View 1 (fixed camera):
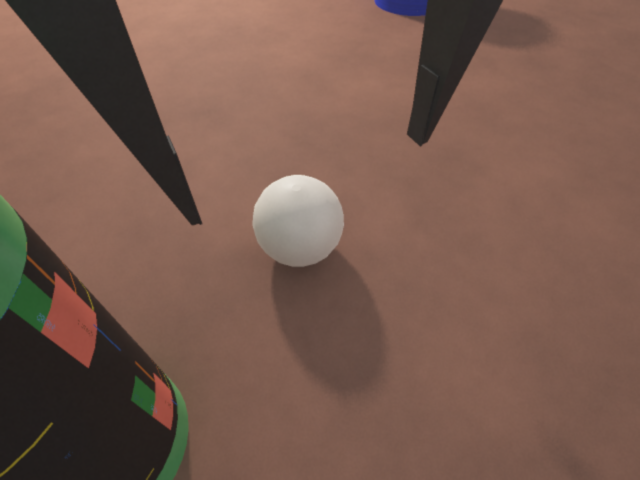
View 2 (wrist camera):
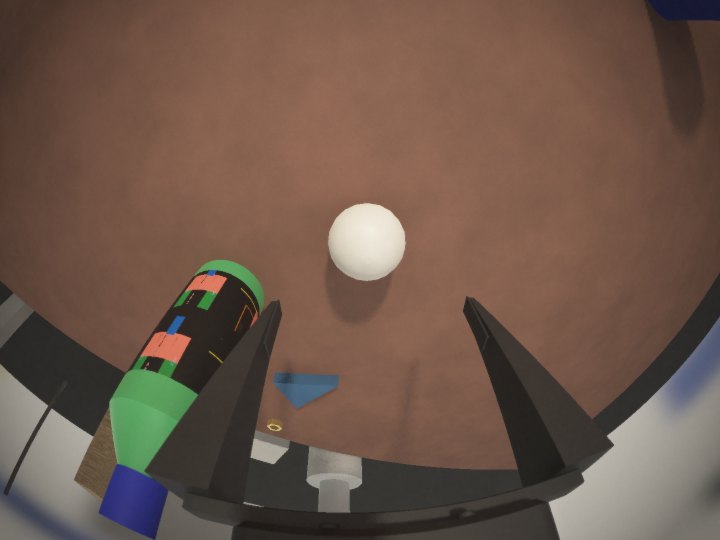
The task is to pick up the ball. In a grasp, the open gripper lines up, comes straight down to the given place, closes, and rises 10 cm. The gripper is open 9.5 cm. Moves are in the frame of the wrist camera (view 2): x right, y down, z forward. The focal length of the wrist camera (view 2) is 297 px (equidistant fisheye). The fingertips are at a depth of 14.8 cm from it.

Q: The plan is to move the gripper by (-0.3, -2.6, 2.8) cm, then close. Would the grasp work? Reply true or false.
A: true
